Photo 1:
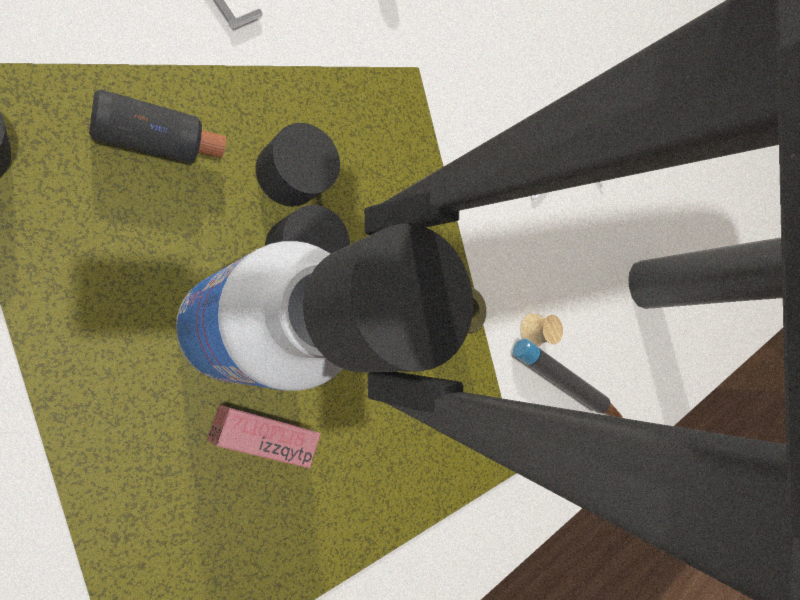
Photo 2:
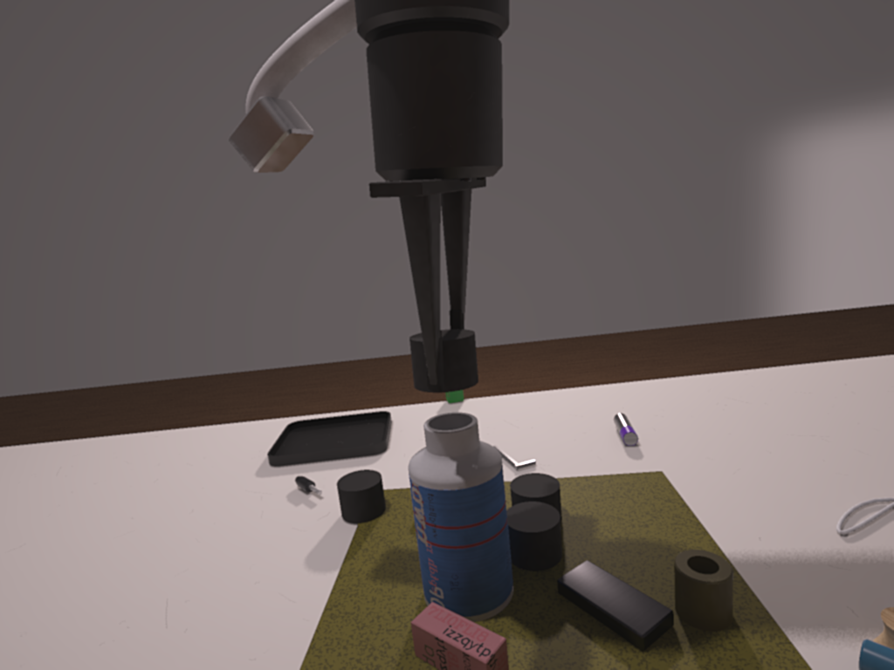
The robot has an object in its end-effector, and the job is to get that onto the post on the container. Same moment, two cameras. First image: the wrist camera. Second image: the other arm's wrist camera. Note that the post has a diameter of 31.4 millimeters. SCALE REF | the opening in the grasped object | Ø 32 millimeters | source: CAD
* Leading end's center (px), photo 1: [361, 309]
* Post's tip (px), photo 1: [325, 309]
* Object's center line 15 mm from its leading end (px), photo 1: [388, 302]
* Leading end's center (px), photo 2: [446, 383]
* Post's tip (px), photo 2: [450, 421]
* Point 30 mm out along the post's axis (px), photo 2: [445, 371]
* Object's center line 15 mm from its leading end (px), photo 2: [444, 357]
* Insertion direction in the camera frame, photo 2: [0.10, 0.97, 0.20]
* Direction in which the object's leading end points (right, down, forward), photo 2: [0.08, 0.98, 0.17]
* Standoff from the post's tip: 23.4 mm
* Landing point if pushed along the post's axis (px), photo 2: [450, 422]
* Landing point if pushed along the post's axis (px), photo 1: [327, 314]
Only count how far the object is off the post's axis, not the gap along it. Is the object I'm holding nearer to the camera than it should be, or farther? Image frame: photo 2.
It's nearer than it should be.
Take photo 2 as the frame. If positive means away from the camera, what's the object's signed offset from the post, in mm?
-1.7 mm
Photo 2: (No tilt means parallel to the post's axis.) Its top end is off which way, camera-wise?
Away from the camera.
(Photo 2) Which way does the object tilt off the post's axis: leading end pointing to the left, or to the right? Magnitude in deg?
Left, 1°
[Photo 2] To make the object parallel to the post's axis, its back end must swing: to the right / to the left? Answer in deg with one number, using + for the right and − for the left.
-1
